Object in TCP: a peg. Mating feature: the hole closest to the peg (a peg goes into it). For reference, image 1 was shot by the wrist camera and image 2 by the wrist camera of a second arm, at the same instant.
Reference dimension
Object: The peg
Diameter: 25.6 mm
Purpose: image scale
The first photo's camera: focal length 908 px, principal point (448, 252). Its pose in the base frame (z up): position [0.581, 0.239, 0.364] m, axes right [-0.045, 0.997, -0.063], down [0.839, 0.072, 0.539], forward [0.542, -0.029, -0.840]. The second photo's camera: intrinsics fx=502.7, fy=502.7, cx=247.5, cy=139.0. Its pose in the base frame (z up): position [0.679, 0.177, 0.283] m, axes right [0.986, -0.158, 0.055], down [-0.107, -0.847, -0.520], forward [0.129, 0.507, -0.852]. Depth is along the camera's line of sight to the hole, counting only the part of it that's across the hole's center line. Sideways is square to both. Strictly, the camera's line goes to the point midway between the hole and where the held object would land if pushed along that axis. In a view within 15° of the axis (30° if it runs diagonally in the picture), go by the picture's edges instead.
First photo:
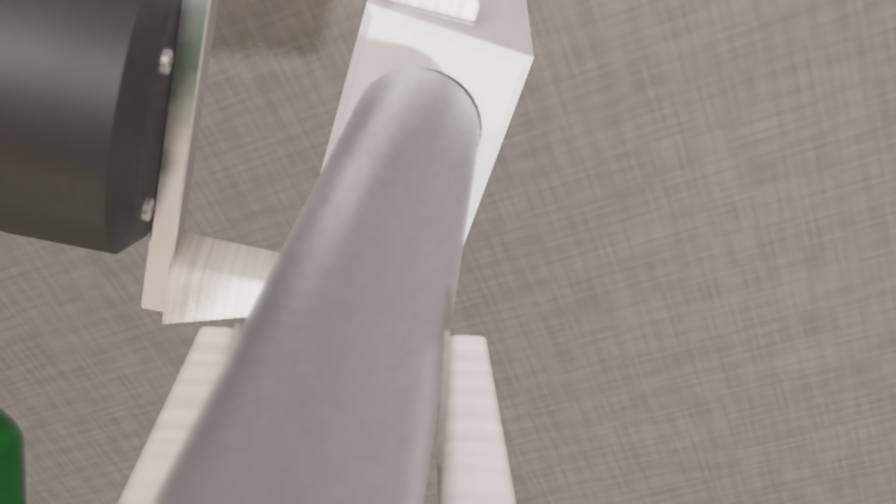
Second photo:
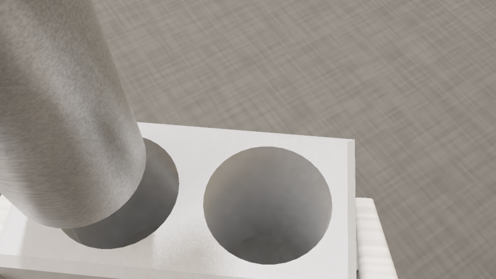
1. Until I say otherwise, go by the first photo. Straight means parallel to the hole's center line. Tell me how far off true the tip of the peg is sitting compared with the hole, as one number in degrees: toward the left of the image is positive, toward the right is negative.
-2.6°

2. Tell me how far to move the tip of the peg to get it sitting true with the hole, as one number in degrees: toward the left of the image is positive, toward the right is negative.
2.6°

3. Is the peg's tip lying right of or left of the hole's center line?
left

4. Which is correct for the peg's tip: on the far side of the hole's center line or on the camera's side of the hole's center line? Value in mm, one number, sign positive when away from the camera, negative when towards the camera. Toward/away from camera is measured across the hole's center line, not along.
-4.2

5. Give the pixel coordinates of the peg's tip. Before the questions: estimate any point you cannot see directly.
(415, 130)

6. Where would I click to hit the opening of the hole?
(420, 127)

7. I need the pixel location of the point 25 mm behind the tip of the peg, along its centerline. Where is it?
(398, 182)

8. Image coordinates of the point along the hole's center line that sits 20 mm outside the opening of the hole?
(413, 165)

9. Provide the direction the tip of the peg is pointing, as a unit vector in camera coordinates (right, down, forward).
[0.09, -0.49, 0.87]

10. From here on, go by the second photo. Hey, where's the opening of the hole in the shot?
(115, 188)

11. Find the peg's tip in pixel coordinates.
(77, 162)

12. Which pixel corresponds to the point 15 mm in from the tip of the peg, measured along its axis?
(49, 120)

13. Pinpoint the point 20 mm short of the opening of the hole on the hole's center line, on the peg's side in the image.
(89, 136)

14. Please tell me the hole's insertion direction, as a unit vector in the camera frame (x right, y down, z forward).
[0.01, 0.53, 0.85]

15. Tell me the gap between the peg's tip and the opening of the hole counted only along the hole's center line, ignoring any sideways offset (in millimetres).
12.3

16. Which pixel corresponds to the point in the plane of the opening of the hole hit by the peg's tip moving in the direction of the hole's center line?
(94, 191)

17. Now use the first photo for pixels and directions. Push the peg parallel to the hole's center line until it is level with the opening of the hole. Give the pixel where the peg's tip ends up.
(420, 108)

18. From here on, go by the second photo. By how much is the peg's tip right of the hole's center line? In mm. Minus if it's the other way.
-4.0

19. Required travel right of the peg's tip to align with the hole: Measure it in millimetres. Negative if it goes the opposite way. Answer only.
4.0
